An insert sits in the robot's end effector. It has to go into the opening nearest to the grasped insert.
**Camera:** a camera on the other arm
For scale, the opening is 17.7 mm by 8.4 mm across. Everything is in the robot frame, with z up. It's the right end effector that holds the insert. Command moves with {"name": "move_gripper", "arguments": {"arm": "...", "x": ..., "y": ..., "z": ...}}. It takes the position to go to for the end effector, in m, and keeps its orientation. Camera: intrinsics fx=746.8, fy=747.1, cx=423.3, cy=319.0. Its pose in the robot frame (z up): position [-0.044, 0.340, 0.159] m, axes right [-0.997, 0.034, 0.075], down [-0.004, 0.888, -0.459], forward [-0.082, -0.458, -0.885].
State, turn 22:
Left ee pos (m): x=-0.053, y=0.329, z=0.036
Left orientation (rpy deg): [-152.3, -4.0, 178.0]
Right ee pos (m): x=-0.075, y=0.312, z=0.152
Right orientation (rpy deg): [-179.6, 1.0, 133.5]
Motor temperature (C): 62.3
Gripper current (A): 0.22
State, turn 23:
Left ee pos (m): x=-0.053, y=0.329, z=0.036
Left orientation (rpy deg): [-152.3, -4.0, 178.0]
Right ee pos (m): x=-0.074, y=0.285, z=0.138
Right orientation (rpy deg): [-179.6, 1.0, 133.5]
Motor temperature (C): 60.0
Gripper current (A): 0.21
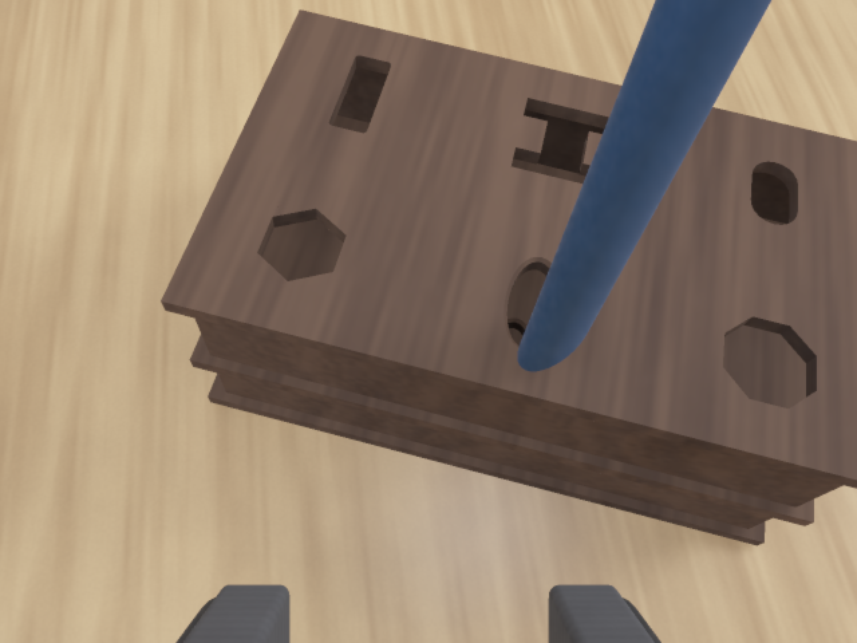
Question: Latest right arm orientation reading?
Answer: [-179.6, 1.0, 133.5]
